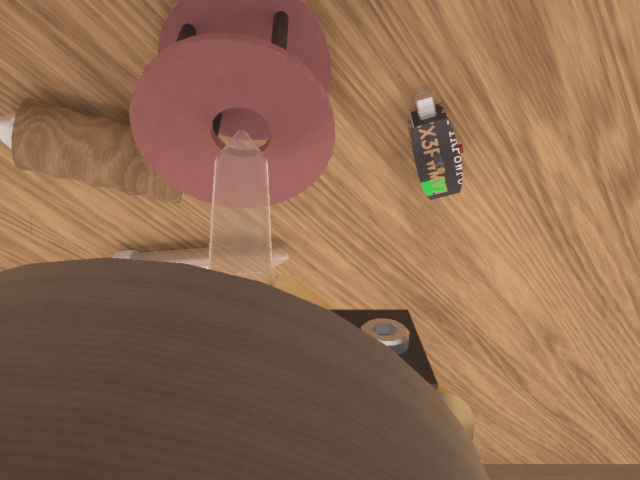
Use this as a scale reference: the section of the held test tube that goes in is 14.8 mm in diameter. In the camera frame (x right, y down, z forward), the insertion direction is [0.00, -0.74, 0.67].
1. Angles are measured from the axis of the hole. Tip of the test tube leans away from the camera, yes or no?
No
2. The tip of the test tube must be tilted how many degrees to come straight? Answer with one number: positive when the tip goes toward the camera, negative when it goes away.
-2°
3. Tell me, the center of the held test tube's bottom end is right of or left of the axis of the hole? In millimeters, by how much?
Right, 0.2 mm
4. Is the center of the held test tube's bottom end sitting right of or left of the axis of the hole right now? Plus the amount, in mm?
Right, 0.2 mm
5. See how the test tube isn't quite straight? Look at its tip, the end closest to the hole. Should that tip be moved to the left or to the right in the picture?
Right
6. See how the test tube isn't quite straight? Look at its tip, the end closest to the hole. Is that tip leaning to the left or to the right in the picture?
Left
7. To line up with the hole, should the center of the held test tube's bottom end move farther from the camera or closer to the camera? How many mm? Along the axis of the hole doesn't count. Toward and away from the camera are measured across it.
Farther, 0.7 mm
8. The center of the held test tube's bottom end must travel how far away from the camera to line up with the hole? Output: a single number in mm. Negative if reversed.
0.7
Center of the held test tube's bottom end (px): (241, 135)
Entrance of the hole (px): (241, 133)
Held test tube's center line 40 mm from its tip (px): (240, 241)
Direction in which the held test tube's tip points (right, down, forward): [-0.08, -0.78, 0.62]
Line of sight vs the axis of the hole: 37 degrees
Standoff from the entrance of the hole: 1.8 mm
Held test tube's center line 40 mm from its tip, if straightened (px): (225, 235)
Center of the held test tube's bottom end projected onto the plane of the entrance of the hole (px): (242, 131)
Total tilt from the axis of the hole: 6 degrees
